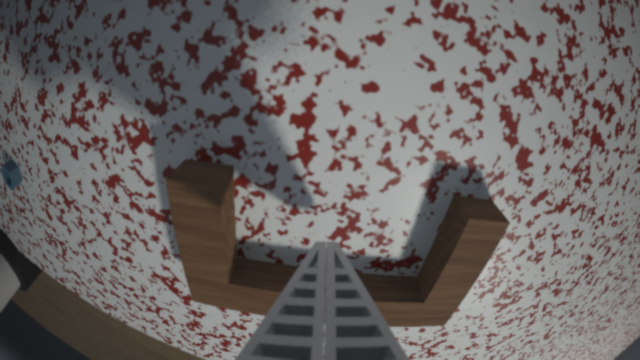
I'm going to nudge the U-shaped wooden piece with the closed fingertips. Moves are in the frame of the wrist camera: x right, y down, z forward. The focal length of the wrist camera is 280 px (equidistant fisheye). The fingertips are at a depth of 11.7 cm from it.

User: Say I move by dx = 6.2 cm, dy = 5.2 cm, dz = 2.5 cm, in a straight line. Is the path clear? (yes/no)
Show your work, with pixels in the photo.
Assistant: Path of the gripper's tip: [326, 246] to [431, 316]
Height above the table: 1.4 cm to 1.4 cm
After 4.5 cm, a finger hits the U-shaped wooden piece at [380, 301].
Answer: no
